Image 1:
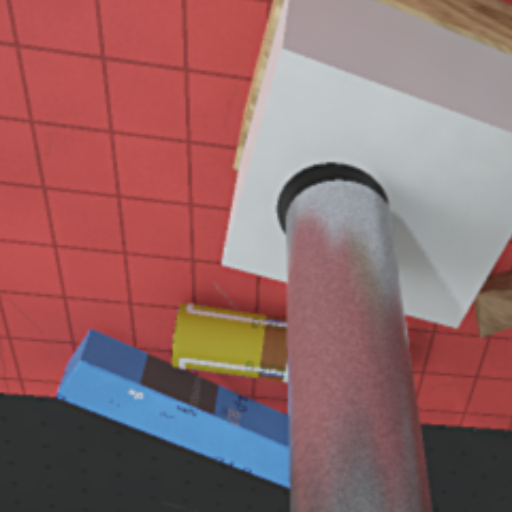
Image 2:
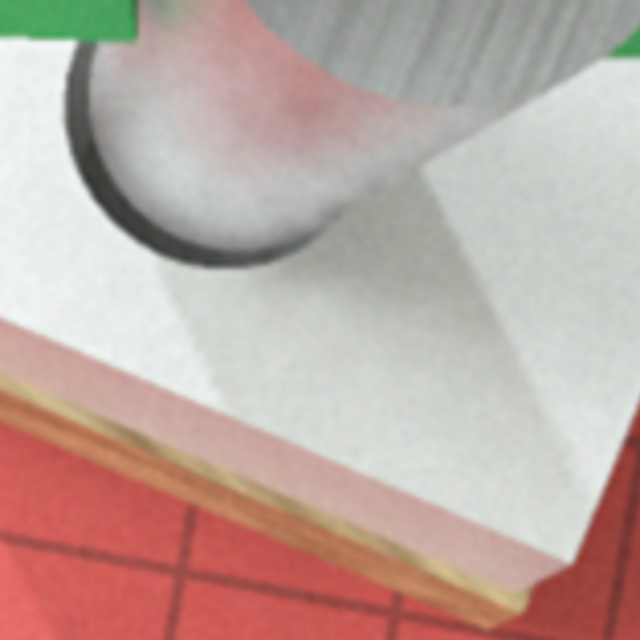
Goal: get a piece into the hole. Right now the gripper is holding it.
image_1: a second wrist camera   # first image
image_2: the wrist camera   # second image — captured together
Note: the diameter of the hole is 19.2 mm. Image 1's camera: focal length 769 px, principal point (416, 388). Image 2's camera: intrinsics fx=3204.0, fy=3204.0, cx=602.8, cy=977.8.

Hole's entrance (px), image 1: (334, 213)
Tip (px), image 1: (338, 224)
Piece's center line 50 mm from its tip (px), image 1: (359, 483)
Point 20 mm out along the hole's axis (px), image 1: (332, 288)
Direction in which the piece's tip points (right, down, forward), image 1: [-0.11, -0.79, 0.60]
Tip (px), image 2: (235, 103)
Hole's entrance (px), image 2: (220, 112)
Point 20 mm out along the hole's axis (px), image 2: (226, 38)
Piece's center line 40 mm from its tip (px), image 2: (296, 24)
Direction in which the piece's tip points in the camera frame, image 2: [-0.19, -0.17, 0.97]
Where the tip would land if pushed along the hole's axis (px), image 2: (234, 113)
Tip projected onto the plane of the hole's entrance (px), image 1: (338, 213)

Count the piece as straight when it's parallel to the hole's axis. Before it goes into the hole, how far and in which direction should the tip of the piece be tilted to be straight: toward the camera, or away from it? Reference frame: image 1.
6° away from the camera

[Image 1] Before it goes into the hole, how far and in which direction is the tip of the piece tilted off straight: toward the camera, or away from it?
6° toward the camera

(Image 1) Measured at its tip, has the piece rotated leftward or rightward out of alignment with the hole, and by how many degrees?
Leftward, 4°

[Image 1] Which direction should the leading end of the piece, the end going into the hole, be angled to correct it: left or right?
right
